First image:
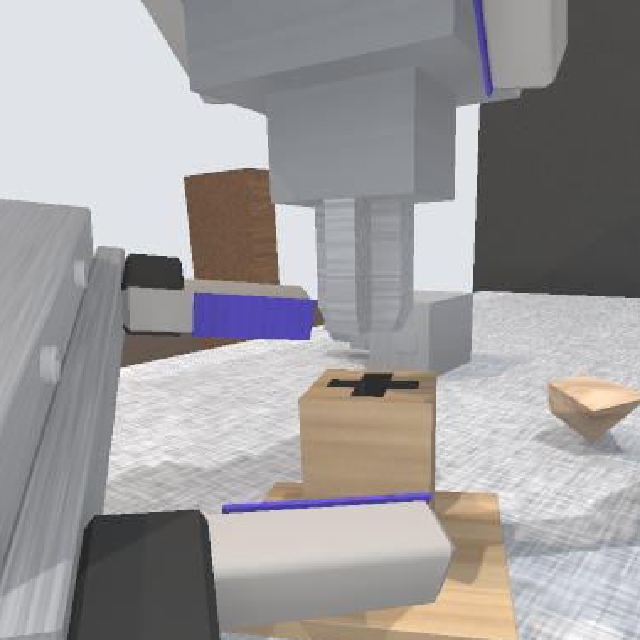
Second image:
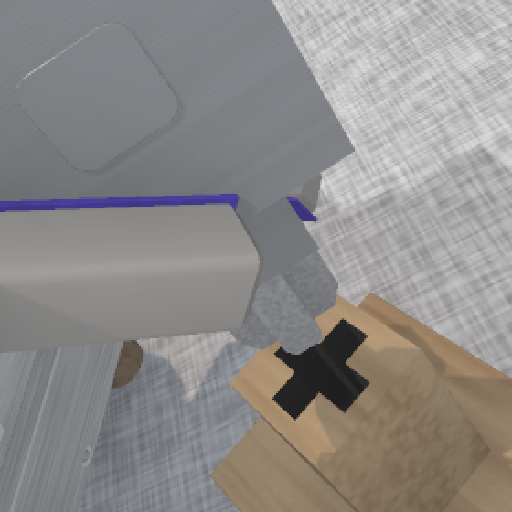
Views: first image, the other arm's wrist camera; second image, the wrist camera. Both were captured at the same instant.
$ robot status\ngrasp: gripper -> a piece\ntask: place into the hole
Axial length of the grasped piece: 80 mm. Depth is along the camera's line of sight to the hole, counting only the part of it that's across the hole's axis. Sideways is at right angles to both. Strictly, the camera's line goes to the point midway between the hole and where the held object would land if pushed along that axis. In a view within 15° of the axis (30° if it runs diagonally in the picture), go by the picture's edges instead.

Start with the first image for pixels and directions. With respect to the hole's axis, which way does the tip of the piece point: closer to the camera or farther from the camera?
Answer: closer

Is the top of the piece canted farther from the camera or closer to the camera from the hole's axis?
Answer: farther

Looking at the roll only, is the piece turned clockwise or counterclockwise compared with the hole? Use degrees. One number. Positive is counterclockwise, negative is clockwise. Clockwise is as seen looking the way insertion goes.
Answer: -19

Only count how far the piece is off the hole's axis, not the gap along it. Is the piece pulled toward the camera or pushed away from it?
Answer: pushed

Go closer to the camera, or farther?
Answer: Closer.
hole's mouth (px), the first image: (373, 384)
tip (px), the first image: (365, 329)
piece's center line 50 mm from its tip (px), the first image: (361, 57)
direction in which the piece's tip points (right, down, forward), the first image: [0.02, 0.97, 0.26]
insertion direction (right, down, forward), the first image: [0.02, 0.96, 0.29]
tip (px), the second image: (294, 317)
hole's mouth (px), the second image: (319, 367)
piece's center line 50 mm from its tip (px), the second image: (138, 106)
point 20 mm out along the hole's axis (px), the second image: (266, 303)
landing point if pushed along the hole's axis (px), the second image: (321, 351)
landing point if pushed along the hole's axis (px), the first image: (366, 380)
